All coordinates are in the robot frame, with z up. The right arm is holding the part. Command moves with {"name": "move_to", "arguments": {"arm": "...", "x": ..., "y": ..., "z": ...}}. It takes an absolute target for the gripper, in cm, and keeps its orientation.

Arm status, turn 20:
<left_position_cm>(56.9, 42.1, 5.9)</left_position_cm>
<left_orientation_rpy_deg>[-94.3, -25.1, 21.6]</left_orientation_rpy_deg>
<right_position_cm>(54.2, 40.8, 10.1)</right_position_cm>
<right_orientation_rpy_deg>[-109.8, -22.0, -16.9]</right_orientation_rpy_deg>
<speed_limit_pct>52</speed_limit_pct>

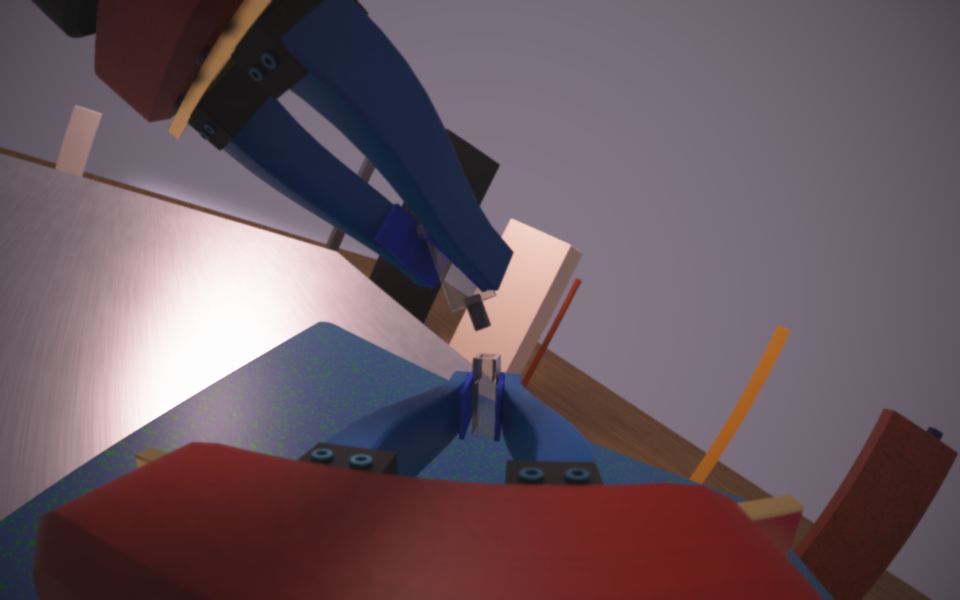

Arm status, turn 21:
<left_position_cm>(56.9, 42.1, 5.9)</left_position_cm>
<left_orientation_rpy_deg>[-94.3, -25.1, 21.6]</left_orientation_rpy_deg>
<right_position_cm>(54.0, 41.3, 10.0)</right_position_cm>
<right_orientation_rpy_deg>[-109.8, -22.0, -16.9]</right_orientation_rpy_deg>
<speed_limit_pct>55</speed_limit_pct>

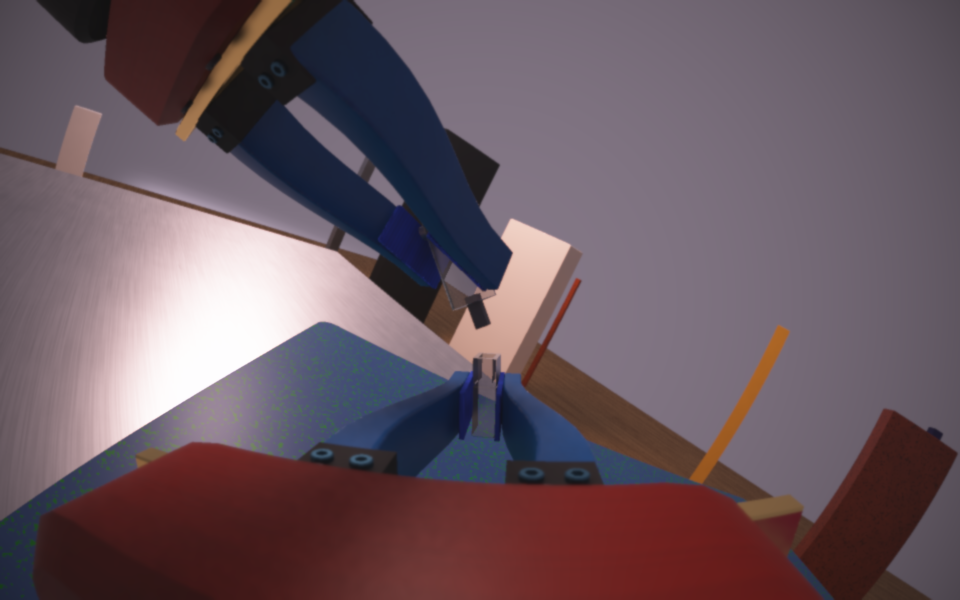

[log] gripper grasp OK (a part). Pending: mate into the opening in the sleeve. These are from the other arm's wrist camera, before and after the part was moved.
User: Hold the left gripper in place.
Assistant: {"name": "move_to", "arguments": {"arm": "left", "x": 56.9, "y": 42.1, "z": 5.9}}
